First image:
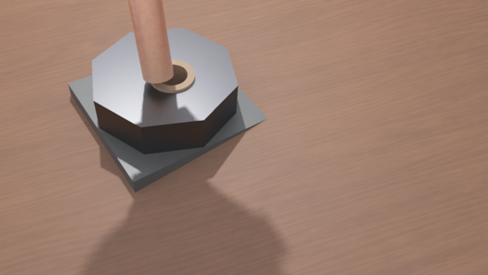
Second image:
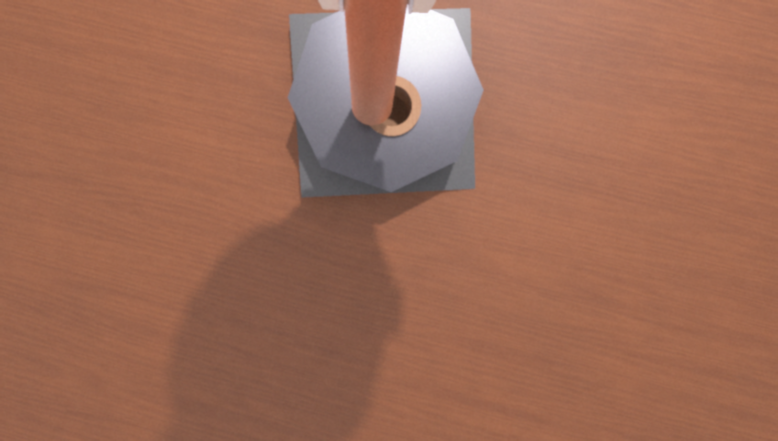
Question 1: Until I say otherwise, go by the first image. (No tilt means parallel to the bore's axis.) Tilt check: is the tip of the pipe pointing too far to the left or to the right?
right
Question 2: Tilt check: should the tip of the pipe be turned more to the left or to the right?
left
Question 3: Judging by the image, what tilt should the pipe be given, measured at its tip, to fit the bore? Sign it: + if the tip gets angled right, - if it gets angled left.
-5°
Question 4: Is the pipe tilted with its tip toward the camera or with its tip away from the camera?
It's tilted 13° with its tip toward the camera.
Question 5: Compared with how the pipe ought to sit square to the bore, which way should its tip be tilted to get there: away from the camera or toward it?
Away from the camera
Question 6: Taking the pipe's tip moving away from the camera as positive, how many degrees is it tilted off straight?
-13°
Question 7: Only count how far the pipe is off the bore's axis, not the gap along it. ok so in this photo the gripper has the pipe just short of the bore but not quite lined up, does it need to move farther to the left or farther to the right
farther to the right
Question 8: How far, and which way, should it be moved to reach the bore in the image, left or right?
10 mm right
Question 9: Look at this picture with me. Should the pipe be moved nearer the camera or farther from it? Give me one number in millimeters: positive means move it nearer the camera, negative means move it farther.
-6 mm
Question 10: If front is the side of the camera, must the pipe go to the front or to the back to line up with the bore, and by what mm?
To the back, 6 mm.
